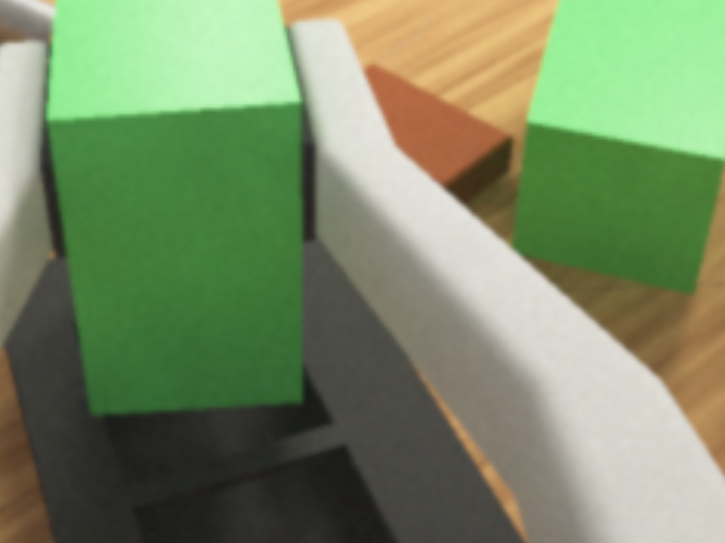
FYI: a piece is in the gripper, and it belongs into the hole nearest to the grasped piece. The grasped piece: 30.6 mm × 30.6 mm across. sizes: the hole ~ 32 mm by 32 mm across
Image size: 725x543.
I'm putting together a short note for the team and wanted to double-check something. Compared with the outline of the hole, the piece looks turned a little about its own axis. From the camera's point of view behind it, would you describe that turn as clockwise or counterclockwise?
Clockwise
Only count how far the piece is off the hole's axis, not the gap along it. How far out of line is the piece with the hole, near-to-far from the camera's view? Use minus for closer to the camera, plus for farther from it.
+4.0 mm
